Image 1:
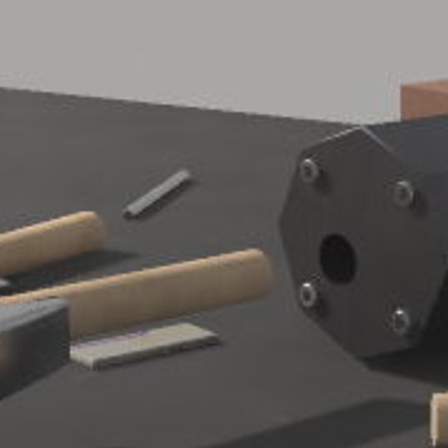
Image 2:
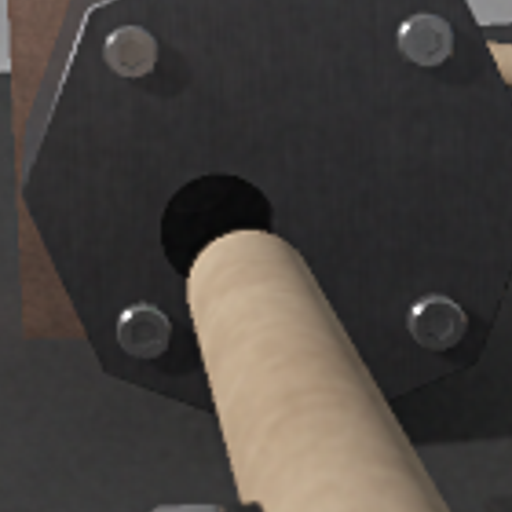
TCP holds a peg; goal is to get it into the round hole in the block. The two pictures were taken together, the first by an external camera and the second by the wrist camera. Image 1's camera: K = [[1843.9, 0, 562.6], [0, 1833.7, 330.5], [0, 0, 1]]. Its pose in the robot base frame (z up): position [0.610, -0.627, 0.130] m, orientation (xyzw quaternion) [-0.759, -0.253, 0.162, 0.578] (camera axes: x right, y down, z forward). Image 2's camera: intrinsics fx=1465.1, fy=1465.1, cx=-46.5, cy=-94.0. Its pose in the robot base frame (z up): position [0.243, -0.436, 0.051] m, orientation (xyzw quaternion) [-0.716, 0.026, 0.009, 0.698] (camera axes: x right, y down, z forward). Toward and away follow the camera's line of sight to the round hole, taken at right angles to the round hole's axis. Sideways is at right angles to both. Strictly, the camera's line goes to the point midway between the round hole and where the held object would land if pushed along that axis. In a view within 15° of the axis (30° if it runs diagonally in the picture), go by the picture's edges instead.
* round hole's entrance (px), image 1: (337, 260)
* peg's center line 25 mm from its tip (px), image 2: (283, 372)
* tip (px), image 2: (250, 292)
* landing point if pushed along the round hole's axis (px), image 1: (337, 257)
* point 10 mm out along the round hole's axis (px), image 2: (229, 252)
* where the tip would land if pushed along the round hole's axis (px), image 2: (218, 225)
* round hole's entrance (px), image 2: (219, 232)
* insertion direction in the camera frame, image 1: [0.64, -0.19, 0.75]
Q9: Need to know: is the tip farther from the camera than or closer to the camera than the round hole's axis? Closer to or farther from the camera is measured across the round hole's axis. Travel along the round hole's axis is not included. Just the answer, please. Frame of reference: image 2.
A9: closer
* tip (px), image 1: (257, 274)
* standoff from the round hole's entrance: 29.3 mm
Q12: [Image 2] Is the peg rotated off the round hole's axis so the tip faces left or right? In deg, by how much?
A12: 1 degree right
